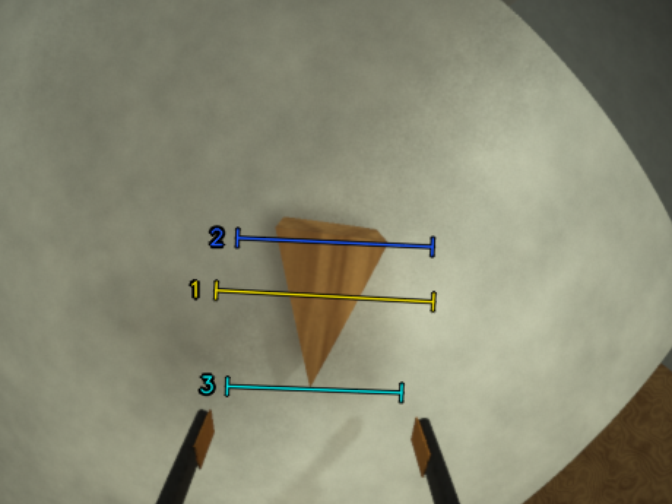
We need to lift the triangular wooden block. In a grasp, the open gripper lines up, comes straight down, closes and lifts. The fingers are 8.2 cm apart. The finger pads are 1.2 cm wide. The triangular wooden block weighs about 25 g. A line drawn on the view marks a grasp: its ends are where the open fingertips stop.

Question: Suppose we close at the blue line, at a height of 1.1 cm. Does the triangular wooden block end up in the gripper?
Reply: Yes.
